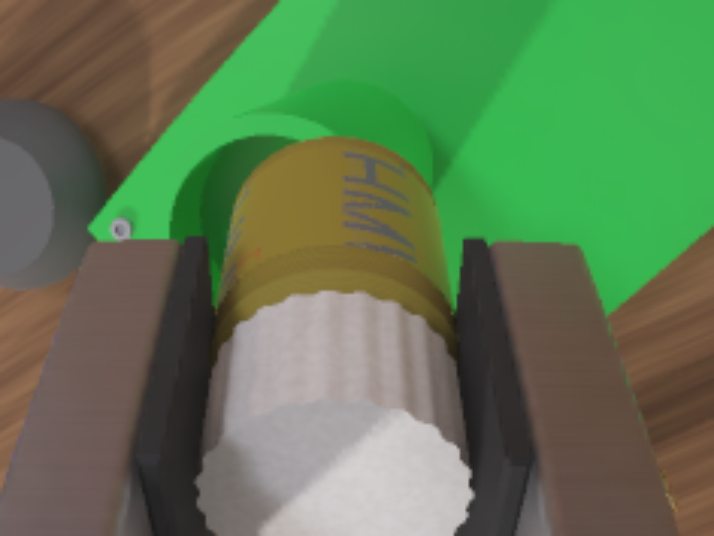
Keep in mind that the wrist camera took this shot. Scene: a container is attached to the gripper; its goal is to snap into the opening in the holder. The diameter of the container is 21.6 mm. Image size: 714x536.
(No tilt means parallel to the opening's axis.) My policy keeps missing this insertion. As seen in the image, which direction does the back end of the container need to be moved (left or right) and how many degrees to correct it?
Left, 10 degrees
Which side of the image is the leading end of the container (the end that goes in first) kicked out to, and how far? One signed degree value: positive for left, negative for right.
10°
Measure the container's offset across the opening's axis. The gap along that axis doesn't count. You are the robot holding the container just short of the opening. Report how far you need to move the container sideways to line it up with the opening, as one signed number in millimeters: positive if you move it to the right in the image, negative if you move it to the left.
-9 mm
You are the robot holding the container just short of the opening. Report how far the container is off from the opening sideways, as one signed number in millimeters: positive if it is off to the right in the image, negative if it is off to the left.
+9 mm
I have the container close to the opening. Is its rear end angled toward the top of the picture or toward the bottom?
Bottom
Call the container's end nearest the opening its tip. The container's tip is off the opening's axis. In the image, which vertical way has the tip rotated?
Up
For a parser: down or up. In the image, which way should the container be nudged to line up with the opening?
down
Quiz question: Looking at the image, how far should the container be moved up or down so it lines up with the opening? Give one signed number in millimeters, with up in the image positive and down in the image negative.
-4 mm
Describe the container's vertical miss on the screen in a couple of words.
Too far up
